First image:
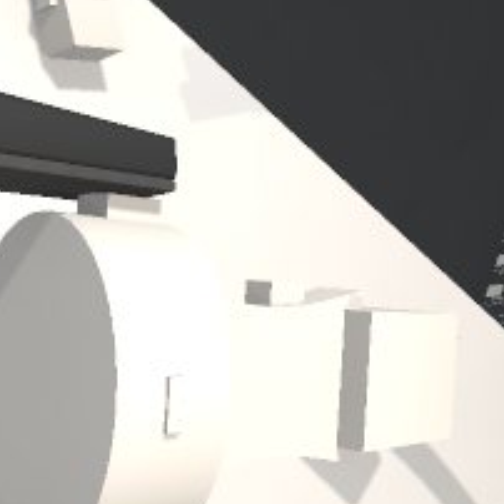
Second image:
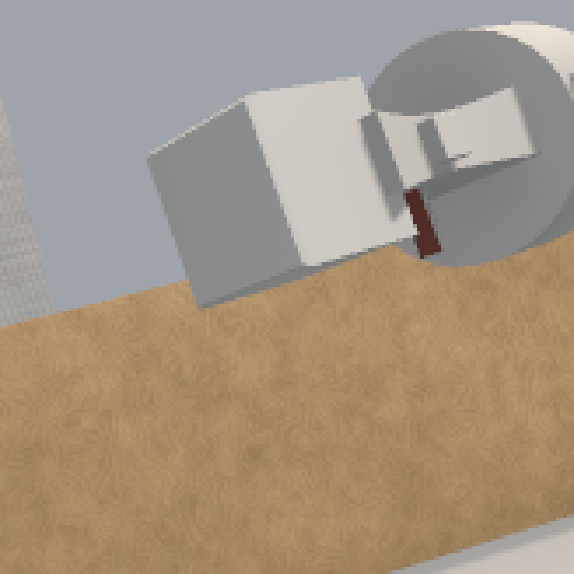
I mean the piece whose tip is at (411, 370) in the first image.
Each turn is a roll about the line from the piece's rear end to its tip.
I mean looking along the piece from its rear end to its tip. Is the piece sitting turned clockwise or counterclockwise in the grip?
Clockwise
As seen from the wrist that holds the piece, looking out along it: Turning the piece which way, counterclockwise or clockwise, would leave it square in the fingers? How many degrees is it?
7° counterclockwise
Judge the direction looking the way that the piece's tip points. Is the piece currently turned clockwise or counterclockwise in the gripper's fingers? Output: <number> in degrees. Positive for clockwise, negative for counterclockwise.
7
